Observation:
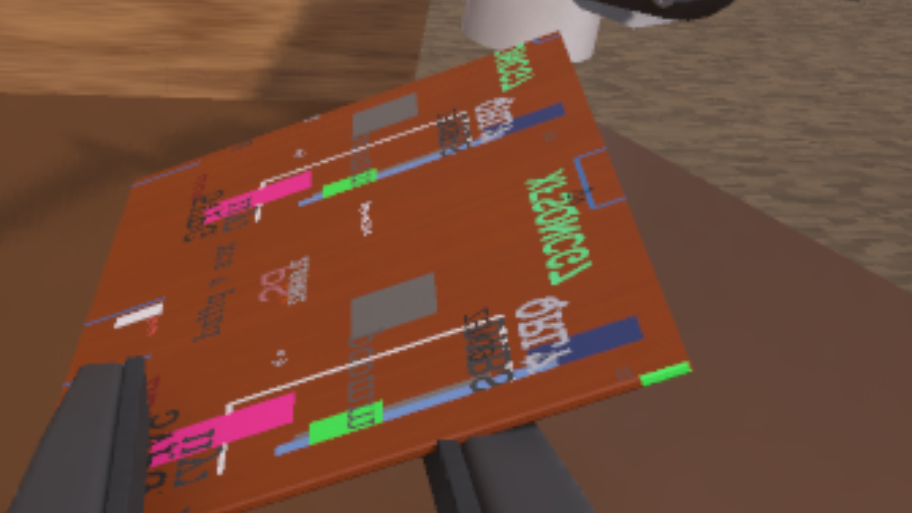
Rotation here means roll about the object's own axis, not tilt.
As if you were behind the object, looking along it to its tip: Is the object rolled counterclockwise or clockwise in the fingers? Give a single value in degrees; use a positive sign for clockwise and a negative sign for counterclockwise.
-18

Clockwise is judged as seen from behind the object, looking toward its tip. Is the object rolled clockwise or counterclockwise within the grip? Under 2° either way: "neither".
Counterclockwise

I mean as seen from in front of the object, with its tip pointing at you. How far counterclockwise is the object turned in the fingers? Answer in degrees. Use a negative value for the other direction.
-18

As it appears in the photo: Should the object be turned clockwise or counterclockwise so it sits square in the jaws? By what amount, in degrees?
18° clockwise
